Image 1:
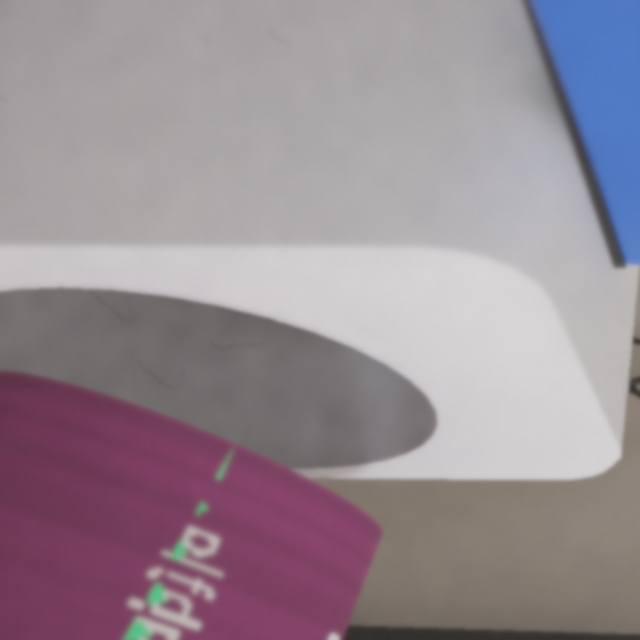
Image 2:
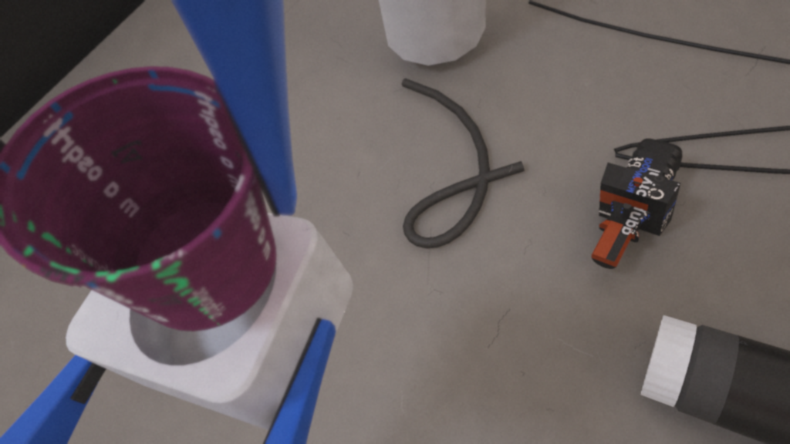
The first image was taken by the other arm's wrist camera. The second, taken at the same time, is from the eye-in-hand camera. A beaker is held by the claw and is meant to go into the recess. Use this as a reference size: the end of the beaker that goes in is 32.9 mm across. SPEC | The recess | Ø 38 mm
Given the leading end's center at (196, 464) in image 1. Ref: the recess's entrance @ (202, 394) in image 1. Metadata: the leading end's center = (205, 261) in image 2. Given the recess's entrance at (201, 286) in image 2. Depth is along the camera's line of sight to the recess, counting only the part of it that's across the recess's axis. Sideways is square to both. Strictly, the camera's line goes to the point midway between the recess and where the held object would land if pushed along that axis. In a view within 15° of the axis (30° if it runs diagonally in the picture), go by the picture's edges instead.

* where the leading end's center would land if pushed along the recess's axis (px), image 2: (215, 271)
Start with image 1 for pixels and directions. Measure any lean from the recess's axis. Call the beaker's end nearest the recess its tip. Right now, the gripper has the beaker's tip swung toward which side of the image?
Right
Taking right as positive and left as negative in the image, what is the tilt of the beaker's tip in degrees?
13°
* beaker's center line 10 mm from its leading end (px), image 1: (128, 577)
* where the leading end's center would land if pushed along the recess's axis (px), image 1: (211, 414)
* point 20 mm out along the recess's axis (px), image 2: (147, 242)
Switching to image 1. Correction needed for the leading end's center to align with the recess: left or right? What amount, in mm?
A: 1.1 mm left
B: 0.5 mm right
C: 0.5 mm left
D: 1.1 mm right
A
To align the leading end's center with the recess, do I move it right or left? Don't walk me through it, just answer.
left
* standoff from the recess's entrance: 4.5 mm
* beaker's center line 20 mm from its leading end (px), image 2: (171, 219)
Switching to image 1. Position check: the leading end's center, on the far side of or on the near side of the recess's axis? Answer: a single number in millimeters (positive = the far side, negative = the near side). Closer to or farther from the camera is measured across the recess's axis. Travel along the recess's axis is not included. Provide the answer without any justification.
4.5
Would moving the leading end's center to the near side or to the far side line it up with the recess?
near side
